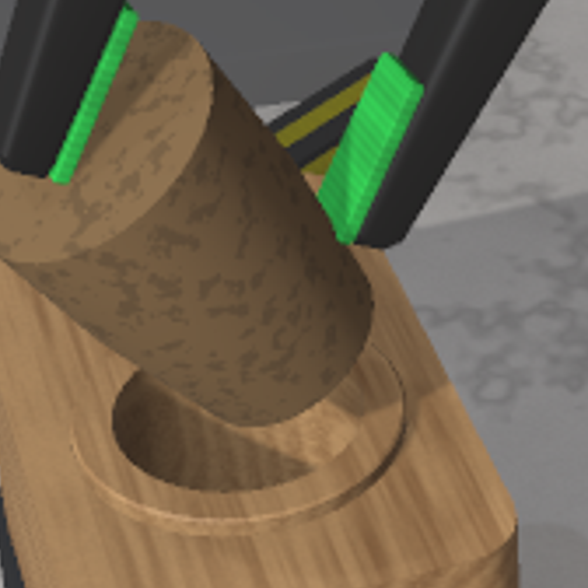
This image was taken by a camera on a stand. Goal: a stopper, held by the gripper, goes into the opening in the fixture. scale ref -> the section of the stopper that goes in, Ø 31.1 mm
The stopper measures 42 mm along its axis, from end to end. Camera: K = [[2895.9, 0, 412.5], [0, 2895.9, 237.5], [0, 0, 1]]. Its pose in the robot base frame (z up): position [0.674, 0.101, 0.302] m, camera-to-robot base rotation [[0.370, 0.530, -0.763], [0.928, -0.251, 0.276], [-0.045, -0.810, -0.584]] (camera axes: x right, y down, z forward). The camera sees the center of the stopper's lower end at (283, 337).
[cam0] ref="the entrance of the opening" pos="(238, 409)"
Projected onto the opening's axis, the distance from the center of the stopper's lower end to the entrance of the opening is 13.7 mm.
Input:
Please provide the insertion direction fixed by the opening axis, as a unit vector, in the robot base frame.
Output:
[0.00, 0.00, -1.00]
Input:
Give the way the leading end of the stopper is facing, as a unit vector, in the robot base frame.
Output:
[-0.05, 0.50, -0.86]
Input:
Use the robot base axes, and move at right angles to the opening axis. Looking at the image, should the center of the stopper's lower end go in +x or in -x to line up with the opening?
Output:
-x
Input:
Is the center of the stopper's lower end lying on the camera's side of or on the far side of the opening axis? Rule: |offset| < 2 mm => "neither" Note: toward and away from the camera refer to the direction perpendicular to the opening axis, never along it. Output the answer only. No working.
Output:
camera's side
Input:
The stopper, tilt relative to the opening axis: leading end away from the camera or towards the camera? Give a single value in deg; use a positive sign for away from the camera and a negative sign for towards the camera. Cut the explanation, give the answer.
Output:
+12.1
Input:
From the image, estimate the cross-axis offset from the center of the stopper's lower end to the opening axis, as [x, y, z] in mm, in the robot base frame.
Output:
[-5.7, -5.1, 0.0]
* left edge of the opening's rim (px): (111, 421)
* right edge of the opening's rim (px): (364, 396)
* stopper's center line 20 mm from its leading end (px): (194, 247)
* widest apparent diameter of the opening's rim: 254 px
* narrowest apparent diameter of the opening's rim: 159 px
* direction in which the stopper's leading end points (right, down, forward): [0.49, 0.55, 0.68]
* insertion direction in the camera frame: [0.05, 0.81, 0.58]
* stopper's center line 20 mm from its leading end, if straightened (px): (271, 202)
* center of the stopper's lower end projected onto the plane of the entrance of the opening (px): (291, 424)
